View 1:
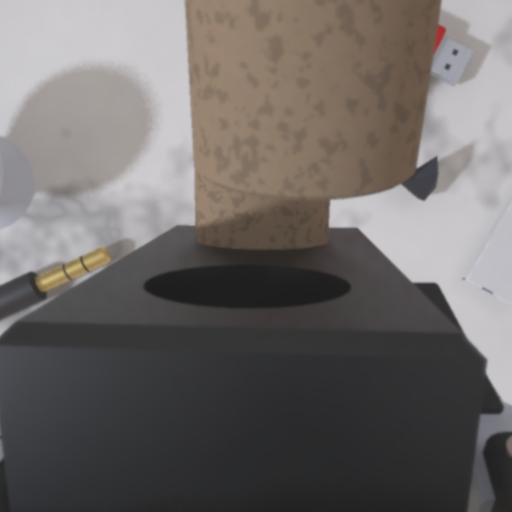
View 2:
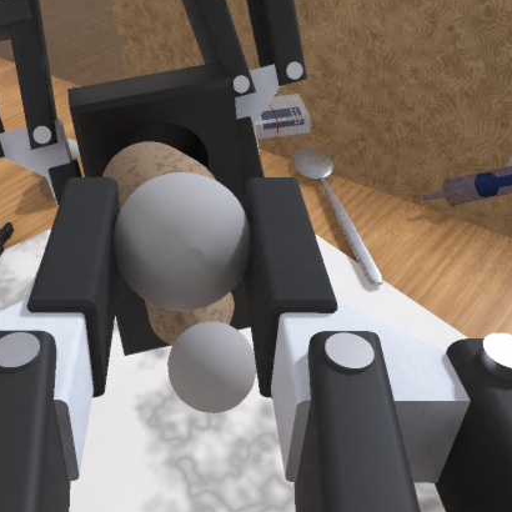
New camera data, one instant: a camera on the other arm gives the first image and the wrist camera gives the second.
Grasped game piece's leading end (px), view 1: (303, 164)
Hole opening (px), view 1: (247, 282)
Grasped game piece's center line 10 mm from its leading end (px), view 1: (308, 56)
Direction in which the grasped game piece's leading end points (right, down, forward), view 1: [0.01, 0.85, 0.53]
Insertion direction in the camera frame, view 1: [-0.01, 0.96, 0.28]
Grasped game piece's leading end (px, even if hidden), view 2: (149, 190)
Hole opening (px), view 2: (164, 167)
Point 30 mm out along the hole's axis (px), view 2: (189, 221)
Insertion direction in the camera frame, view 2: [-0.18, -0.43, 0.88]
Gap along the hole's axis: 12.4 mm
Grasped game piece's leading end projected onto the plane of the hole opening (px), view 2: (142, 170)
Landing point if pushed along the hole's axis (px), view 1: (299, 284)

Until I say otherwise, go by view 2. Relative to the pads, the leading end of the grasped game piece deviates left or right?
Left

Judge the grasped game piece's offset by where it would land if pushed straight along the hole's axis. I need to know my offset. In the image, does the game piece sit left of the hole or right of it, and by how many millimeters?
Left of it, 5.4 mm

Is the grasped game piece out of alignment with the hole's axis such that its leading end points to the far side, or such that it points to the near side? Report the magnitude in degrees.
Far side, 15°

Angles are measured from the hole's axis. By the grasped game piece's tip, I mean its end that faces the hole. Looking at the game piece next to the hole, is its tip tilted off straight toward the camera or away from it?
Its tip is tilted off away from the camera.

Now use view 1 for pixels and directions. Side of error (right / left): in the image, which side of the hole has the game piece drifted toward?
Right

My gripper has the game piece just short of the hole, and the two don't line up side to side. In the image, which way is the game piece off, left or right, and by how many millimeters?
Right, 5.6 mm
